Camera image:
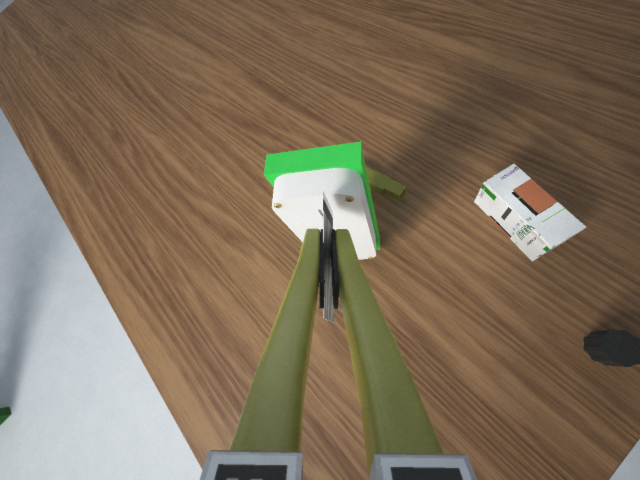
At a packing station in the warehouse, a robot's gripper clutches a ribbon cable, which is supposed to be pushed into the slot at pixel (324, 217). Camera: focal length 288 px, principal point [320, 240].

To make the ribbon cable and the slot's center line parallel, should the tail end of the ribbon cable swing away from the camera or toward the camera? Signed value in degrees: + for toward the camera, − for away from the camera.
0
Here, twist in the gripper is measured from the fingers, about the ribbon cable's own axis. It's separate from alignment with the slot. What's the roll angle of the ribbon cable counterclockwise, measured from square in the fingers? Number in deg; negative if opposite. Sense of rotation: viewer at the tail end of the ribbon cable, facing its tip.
+14
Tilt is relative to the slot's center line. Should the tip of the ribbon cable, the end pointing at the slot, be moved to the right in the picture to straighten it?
Yes
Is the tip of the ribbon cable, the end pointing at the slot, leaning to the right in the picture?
No
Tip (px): [328, 202]
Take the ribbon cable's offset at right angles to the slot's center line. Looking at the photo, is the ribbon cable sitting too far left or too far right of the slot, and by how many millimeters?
Too far right, 2.0 mm
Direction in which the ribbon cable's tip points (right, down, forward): [0.00, -0.94, 0.35]
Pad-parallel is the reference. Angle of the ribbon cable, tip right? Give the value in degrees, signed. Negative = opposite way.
-1
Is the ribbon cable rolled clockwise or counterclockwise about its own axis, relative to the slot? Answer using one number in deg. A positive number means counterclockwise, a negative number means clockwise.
-1
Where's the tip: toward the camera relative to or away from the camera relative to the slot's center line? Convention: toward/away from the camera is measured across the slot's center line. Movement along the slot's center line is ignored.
Toward
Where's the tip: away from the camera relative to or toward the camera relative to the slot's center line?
Toward
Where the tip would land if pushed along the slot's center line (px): [328, 197]
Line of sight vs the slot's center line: 65 degrees
